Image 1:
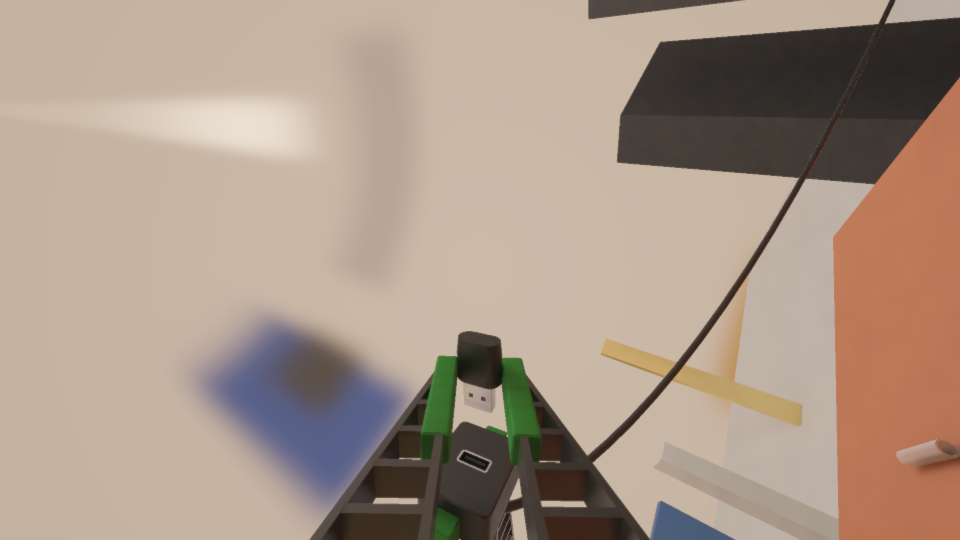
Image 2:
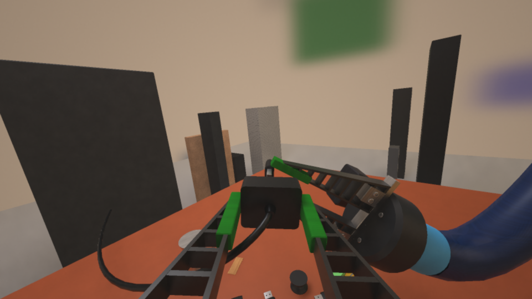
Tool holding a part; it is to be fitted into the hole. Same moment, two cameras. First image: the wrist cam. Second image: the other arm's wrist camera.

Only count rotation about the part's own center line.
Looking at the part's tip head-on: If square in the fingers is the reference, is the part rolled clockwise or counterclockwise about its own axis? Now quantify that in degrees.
Counterclockwise, 26°
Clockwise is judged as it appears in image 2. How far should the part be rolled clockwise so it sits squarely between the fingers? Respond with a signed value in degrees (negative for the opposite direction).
26
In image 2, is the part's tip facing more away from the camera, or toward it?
Toward
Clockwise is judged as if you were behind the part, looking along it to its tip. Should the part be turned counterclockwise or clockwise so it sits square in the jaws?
Counterclockwise
